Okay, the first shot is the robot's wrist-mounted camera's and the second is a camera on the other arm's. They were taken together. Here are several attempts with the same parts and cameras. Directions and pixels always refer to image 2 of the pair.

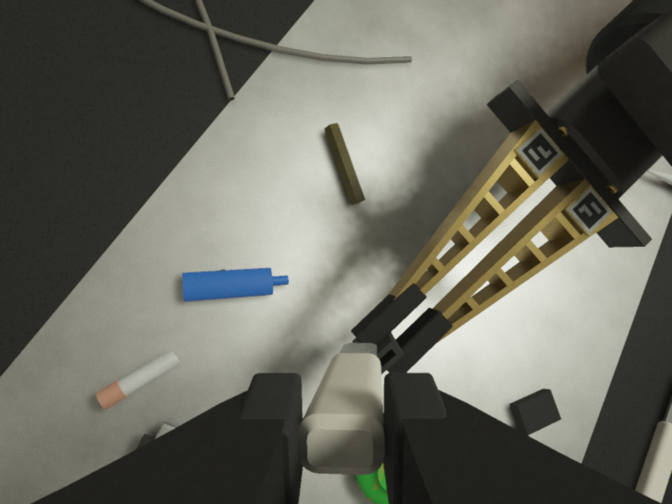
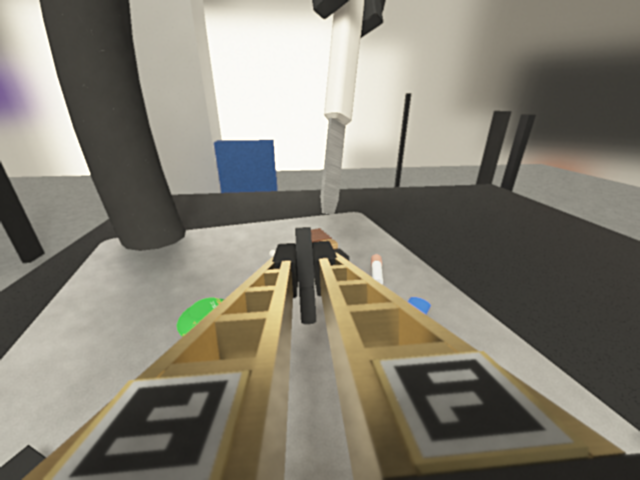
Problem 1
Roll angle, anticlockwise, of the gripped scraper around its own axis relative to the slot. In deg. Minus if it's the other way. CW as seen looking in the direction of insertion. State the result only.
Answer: -42

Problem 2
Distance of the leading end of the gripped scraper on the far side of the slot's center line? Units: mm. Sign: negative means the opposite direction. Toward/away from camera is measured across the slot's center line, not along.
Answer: 0.7

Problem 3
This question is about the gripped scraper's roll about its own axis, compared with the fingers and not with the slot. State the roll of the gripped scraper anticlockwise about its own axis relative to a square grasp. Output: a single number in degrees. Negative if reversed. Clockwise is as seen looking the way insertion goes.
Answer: 0
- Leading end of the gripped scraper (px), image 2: (328, 213)
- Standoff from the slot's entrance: 6.3 mm

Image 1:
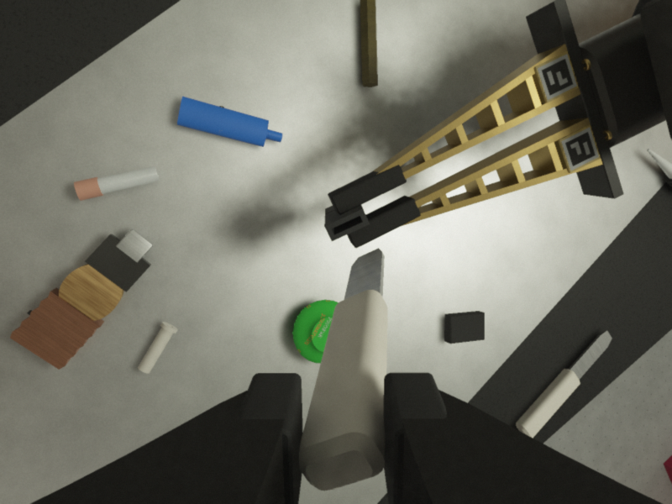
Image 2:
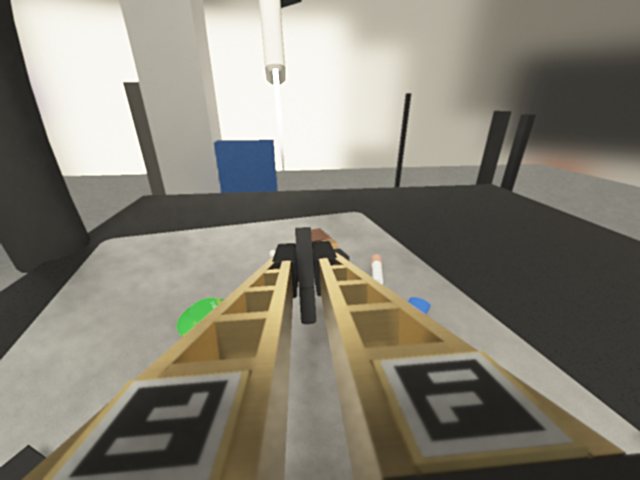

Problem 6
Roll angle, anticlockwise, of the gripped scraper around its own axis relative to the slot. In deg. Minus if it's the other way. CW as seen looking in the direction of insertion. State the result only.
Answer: 3

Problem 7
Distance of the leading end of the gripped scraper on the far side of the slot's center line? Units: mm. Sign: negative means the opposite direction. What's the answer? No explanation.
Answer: -4.5

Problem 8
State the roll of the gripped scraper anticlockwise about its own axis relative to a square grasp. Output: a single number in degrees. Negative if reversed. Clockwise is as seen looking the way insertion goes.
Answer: 28
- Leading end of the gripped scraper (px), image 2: (283, 168)
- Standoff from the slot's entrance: 29.5 mm

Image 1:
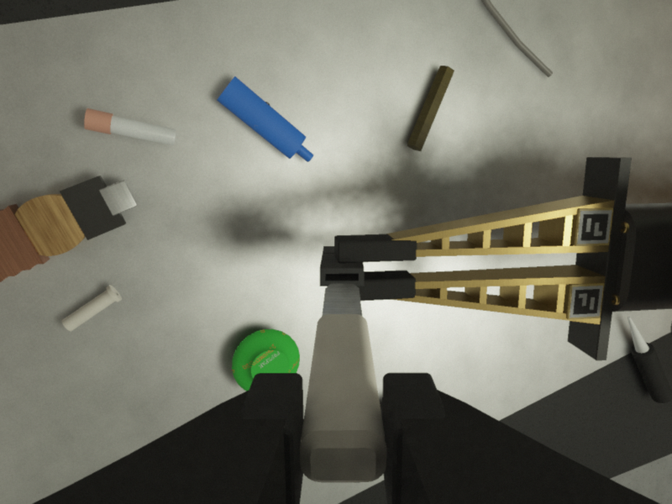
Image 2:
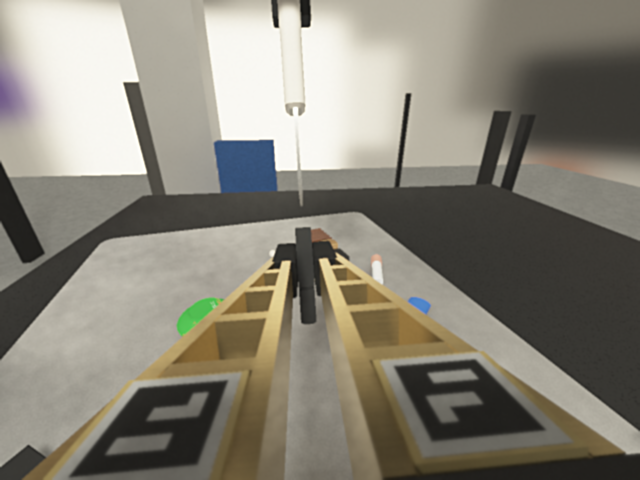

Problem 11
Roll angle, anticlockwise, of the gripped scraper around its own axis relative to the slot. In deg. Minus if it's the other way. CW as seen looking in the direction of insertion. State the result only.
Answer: 0

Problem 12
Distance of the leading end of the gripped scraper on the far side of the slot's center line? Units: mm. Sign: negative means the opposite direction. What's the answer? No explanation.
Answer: 0.0

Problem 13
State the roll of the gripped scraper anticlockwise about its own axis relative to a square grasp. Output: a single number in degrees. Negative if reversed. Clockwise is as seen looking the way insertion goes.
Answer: 0
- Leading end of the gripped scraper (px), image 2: (301, 205)
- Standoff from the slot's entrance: 11.1 mm
